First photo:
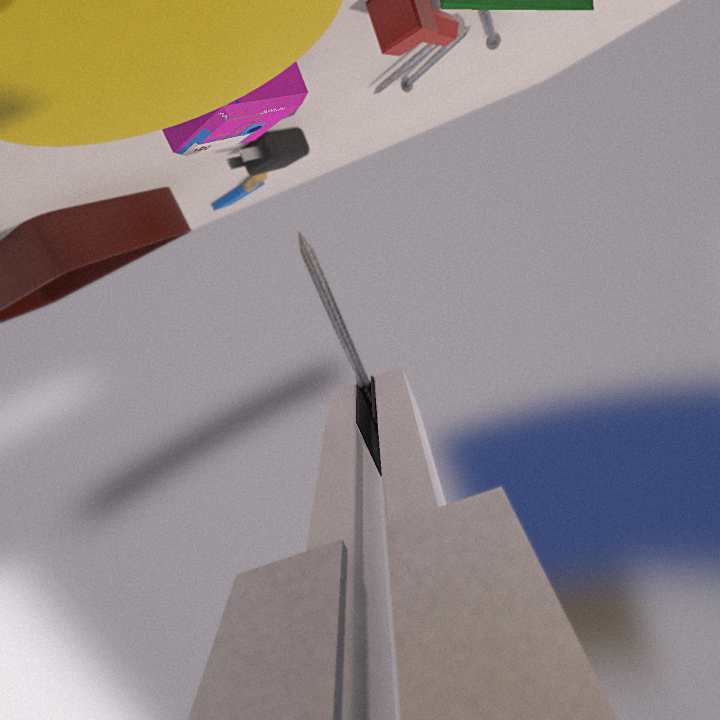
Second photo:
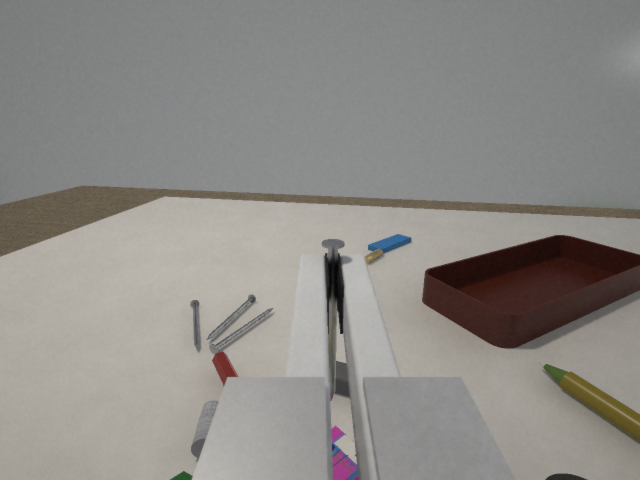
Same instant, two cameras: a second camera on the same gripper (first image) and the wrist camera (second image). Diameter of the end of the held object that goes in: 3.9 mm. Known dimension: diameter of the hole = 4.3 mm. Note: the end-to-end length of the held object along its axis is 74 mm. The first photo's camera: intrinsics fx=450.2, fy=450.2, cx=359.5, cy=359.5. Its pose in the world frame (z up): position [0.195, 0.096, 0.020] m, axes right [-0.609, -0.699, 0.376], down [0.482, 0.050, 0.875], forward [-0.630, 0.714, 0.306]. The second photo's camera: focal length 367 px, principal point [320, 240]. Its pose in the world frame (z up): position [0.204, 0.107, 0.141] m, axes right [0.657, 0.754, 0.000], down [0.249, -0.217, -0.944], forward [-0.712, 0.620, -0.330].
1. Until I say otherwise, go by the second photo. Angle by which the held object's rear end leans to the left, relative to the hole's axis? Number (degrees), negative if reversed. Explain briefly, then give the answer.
Tip at [330, 400]
50 mm back along its center line: [332, 300]
If it were straight, that would be at [332, 300]
The difference has a component of 0.2 px to the right
At about 2.52 px/mm, that's 0.2 / 2.52 = 0.1 mm
Its rear end leans asin(0.1 / 50) = 0° that way
=> 0
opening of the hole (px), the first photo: [254, 129]
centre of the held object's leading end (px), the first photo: [298, 231]
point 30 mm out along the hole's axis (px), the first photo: [302, 240]
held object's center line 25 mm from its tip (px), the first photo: [333, 313]
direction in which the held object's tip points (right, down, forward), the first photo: [-0.37, -0.88, -0.30]
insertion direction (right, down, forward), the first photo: [-0.38, -0.87, -0.31]
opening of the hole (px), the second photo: [330, 447]
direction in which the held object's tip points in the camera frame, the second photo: [0.00, 0.94, 0.33]
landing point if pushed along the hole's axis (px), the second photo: [330, 447]
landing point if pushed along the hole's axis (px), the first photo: [254, 129]
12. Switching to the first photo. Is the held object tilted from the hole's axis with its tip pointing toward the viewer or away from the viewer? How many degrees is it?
0°
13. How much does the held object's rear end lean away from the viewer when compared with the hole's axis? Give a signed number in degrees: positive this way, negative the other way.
0
